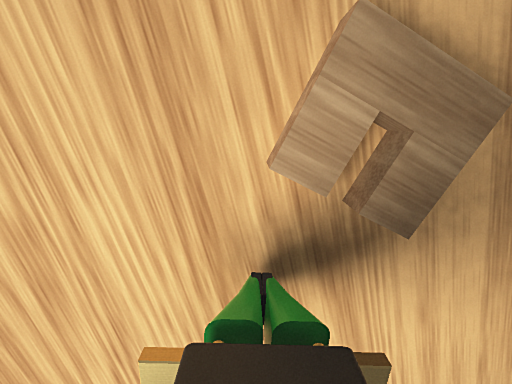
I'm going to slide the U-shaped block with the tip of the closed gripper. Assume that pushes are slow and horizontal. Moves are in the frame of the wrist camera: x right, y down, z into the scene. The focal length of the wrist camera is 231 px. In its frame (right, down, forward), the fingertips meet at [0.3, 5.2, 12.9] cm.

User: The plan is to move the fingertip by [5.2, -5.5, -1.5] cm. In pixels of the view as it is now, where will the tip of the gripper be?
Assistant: [367, 185]

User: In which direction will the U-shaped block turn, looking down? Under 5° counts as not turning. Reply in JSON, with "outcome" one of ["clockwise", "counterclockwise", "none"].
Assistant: {"outcome": "counterclockwise"}
